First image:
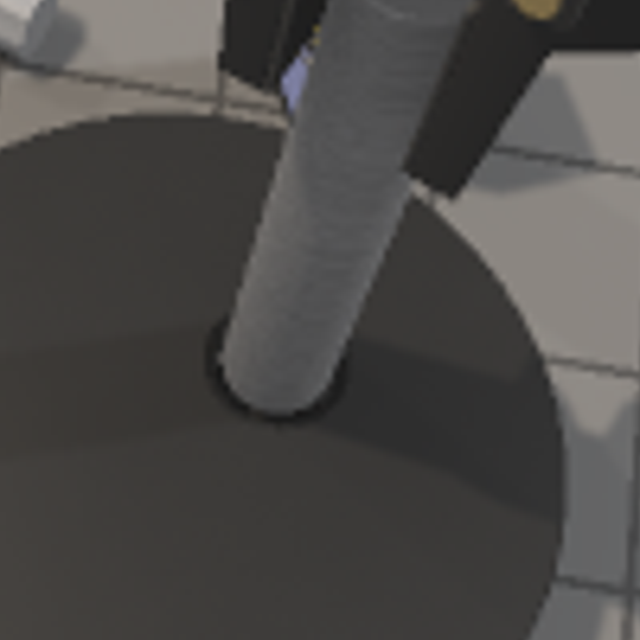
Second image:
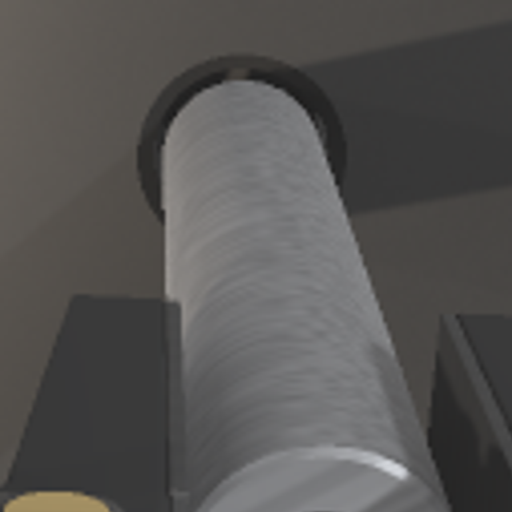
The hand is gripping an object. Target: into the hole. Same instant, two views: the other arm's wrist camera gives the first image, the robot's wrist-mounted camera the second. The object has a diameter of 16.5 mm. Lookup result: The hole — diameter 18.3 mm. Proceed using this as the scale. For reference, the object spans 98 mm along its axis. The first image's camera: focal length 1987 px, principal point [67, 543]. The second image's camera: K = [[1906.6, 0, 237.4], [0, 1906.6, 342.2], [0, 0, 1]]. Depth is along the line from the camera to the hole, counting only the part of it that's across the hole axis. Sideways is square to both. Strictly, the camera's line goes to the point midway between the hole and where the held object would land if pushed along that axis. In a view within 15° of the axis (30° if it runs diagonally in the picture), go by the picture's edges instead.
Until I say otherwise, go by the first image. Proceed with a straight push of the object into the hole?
Yes. It's lined up and straight, so slide it straight in.
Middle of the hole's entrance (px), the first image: [276, 363]
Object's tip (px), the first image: [276, 362]
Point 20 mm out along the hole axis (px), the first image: [298, 301]
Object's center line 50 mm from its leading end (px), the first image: [338, 192]
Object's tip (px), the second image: [242, 158]
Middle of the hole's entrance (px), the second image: [242, 158]
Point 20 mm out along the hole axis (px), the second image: [251, 209]
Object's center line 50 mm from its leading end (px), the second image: [270, 311]
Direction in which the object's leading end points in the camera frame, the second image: [-0.04, -0.33, 0.94]
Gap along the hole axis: 0.2 mm
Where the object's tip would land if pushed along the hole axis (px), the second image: [242, 158]
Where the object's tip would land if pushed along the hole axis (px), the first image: [276, 363]
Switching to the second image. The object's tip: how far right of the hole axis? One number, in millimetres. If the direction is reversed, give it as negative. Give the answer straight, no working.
0.0
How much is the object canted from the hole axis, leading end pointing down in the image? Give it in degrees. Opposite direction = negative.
0
